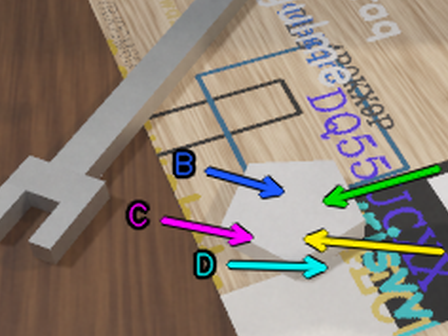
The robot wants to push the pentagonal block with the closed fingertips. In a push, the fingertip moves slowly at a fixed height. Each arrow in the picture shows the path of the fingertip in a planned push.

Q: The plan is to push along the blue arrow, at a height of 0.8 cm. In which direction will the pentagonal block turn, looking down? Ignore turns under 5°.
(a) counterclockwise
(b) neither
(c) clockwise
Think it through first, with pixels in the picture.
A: The push goes from [208, 171] to [279, 191].
In the picture, it goes mostly right.
The center of mass is at [293, 213].
The push's line passes above the center of mass.
Pushing right, above the center of mass, turns it clockwise.
Answer: c
